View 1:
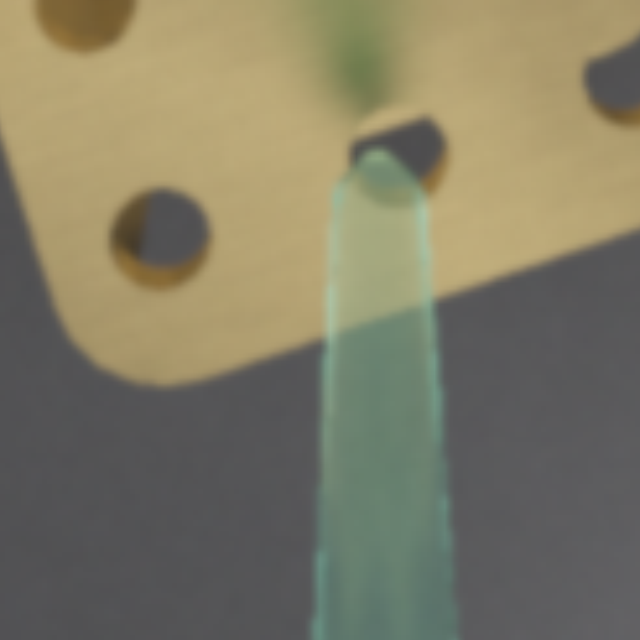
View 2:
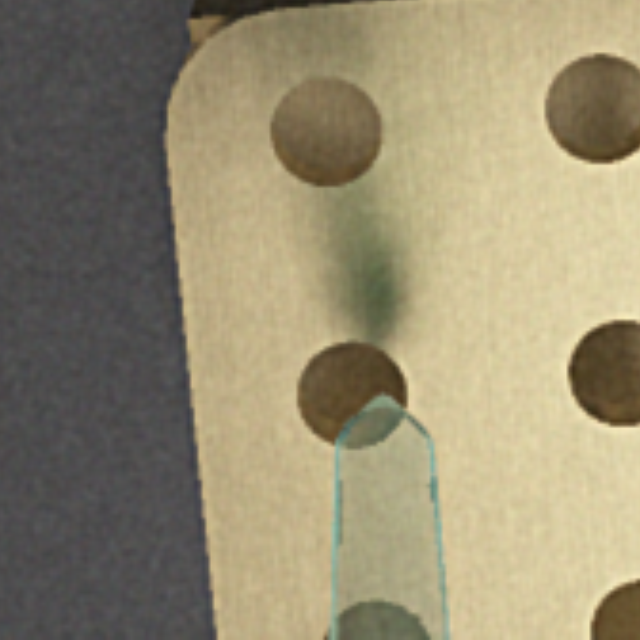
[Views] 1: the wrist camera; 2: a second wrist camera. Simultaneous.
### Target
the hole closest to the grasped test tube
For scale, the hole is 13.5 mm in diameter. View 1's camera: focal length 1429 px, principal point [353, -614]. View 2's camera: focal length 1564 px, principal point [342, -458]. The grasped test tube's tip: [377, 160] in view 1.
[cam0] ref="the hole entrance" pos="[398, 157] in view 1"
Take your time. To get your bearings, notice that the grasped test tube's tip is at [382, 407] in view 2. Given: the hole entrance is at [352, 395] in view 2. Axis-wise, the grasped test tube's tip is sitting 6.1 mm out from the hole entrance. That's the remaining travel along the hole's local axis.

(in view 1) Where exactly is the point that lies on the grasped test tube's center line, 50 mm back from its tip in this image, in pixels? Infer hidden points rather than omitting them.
[382, 457]
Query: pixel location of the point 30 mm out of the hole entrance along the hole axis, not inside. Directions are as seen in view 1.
[421, 304]
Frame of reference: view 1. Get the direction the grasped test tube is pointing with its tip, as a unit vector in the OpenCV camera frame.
[0.01, -0.01, 1.00]
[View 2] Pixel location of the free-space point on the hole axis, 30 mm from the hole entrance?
[349, 576]
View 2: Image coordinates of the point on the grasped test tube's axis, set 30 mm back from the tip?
[388, 579]
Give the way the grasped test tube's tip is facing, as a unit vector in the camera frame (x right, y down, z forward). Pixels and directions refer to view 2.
[0.01, -0.01, 1.00]
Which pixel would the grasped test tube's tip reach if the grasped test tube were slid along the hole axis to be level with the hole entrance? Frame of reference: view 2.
[382, 375]
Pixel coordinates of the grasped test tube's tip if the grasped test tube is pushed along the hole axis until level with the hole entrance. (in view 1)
[374, 135]
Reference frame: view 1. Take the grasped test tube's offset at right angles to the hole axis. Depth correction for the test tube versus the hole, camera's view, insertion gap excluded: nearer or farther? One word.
farther
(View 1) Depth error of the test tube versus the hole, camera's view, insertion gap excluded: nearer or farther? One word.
nearer
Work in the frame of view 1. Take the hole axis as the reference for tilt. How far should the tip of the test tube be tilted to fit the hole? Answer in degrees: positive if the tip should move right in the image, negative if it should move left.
-3°
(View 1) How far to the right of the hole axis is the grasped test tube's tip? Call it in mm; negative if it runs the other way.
-2.8
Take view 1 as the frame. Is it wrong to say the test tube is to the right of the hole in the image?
Yes
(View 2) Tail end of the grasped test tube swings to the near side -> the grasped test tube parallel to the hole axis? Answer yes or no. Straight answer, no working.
No
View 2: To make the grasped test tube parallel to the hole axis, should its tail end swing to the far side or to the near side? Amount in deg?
Far side, 3°
